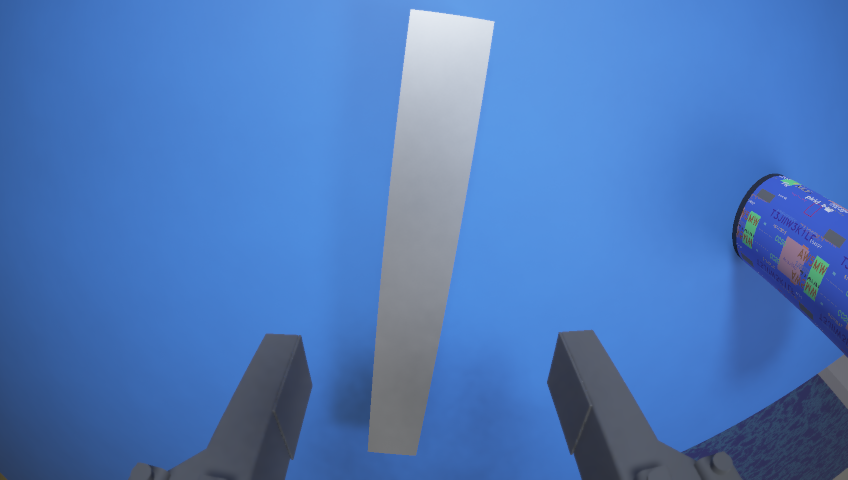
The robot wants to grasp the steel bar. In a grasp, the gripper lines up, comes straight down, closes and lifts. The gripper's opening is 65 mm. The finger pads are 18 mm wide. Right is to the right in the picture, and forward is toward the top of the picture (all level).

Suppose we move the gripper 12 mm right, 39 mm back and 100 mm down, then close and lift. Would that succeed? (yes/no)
no

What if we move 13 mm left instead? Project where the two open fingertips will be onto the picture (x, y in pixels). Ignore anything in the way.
[260, 358] and [503, 360]

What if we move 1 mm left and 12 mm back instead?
[312, 393] and [542, 390]

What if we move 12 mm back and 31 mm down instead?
[332, 327] and [523, 325]

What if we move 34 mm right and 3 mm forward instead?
[438, 355] and [663, 339]

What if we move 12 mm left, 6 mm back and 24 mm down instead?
[290, 323] and [493, 323]

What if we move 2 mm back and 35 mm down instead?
[330, 294] and [524, 292]
